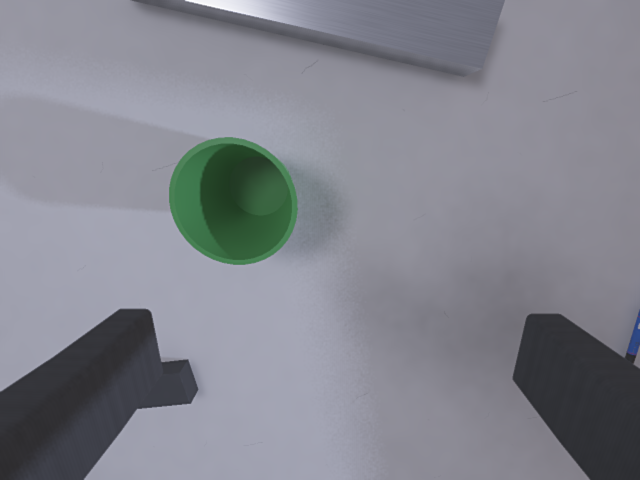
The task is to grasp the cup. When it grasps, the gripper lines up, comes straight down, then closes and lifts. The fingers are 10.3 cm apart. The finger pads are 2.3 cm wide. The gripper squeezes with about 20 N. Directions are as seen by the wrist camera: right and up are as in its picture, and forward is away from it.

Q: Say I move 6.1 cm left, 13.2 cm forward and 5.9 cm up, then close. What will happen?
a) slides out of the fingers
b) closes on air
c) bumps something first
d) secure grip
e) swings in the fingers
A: d

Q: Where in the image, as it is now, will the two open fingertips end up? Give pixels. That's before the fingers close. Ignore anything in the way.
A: (168, 199) and (312, 200)
